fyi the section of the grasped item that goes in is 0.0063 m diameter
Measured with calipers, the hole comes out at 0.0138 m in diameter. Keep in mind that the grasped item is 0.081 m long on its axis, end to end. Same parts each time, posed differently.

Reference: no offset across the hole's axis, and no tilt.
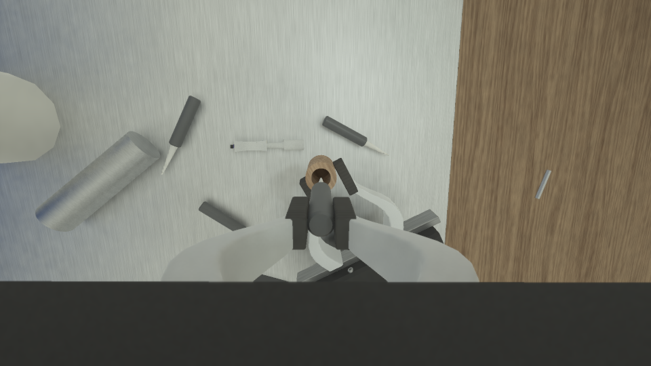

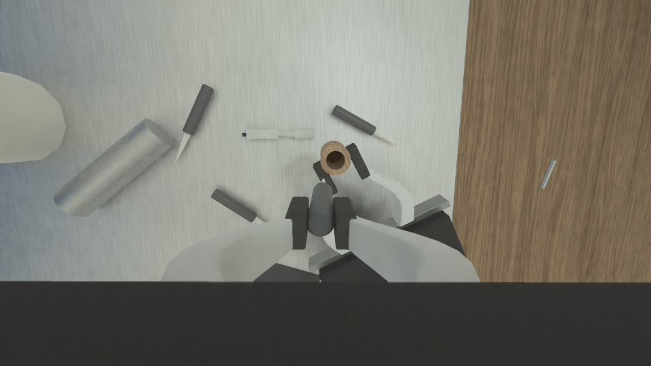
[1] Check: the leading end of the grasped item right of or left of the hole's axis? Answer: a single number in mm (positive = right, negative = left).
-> -8.8
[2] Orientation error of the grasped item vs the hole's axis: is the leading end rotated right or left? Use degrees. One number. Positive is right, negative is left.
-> 1
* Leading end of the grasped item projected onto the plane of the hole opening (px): (323, 176)
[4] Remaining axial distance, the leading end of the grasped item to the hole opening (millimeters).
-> Can't tell exactly from nearly end-on: roughly 0 to 17 mm. A side view would settle it.

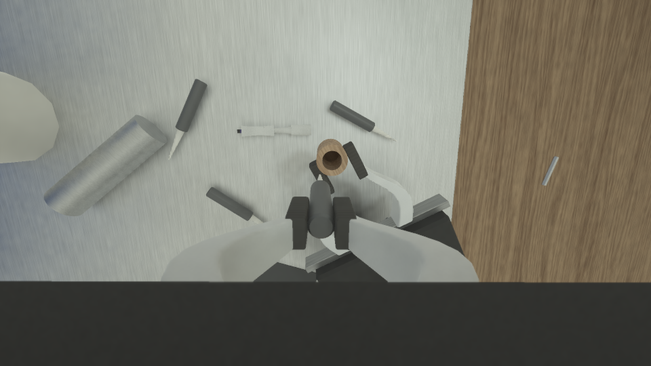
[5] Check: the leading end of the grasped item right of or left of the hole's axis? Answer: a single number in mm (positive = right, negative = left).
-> -8.5
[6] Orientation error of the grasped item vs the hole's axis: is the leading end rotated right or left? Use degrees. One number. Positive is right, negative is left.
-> -1
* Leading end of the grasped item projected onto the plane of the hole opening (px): (319, 173)
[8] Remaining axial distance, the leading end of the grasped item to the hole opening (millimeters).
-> Can't tell exactly from nearly end-on: roughly 0 to 11 mm. A side view would settle it.

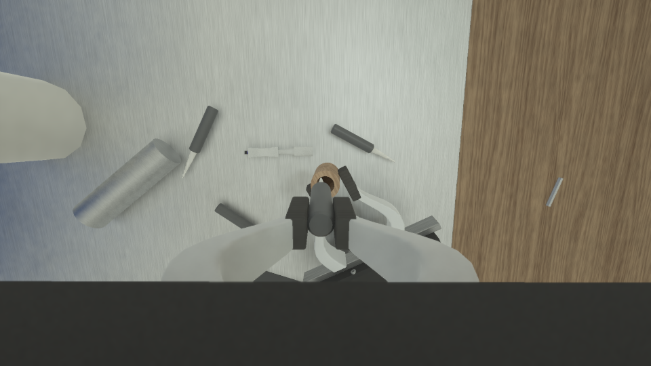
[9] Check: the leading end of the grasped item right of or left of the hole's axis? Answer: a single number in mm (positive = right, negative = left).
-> -2.2
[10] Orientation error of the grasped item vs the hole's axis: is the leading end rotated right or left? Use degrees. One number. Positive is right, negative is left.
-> -4
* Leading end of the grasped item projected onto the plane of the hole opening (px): (322, 174)
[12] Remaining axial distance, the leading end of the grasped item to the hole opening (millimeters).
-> Can't tell exactly from nearly end-on: roughly 0 to 21 mm. A side view would settle it.

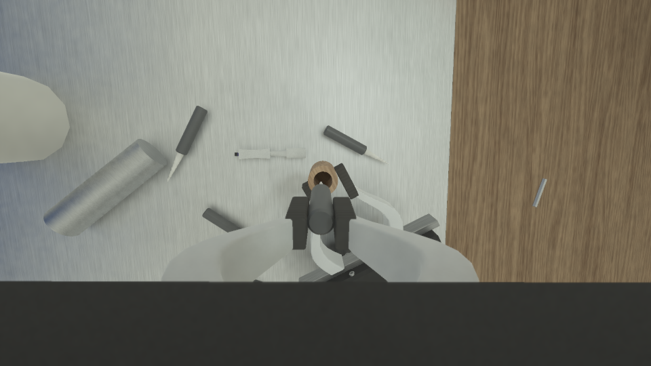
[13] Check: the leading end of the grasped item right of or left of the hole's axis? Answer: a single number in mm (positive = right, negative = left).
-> -1.4
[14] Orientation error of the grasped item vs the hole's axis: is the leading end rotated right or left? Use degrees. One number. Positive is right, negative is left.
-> 0
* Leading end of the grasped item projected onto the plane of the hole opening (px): (321, 180)
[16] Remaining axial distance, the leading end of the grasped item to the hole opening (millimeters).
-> Can't tell exactly from nearly end-on: roughly 0 to 15 mm. A side view would settle it.

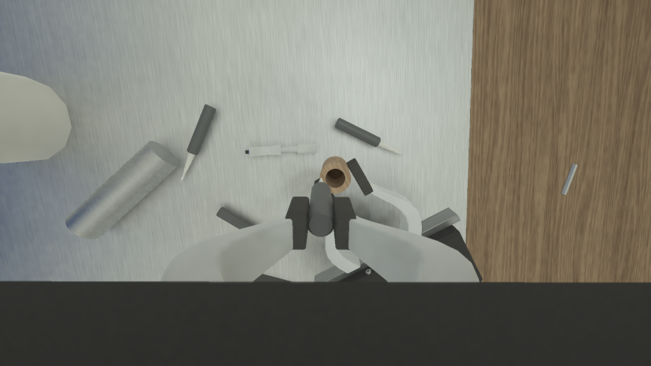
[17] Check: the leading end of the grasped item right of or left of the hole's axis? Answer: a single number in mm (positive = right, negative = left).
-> -9.9
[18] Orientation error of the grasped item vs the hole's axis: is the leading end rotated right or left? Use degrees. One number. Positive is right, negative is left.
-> -3
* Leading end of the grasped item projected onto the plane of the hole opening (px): (321, 178)
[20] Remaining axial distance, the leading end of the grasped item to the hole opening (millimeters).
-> Can't tell exactly from nearly end-on: roughly 0 to 8 mm. A side view would settle it.

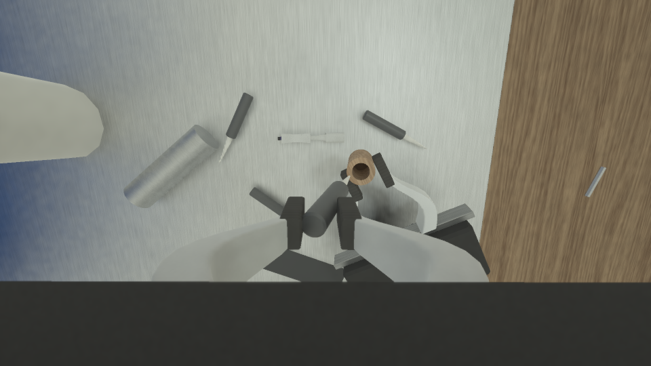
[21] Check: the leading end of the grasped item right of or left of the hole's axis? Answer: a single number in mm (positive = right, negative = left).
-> -8.2
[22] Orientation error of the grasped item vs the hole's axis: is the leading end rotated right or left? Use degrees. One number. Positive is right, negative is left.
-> 9
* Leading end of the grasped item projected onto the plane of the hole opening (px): (350, 167)
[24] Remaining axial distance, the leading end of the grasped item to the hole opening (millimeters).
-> Can't tell exactly from nearly end-on: roughly 10 to 32 mm. A side view would settle it.

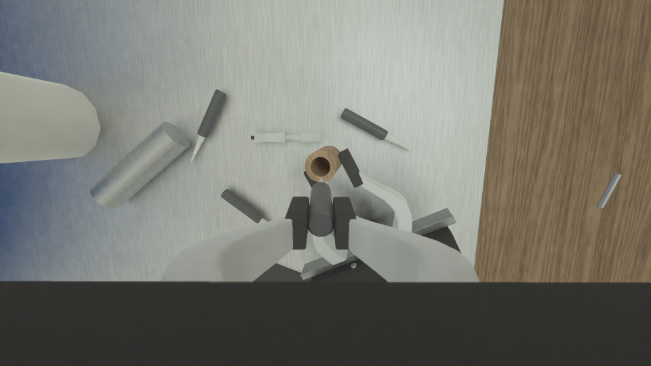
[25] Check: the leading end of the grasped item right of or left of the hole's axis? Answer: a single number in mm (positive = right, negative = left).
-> 0.7
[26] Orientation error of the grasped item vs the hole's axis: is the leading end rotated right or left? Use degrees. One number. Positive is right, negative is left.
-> -11
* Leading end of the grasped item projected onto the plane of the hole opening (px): (321, 178)
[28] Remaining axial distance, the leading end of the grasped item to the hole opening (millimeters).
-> Can't tell exactly at this size: roughly 0 to 7 mm. A closer look would help.
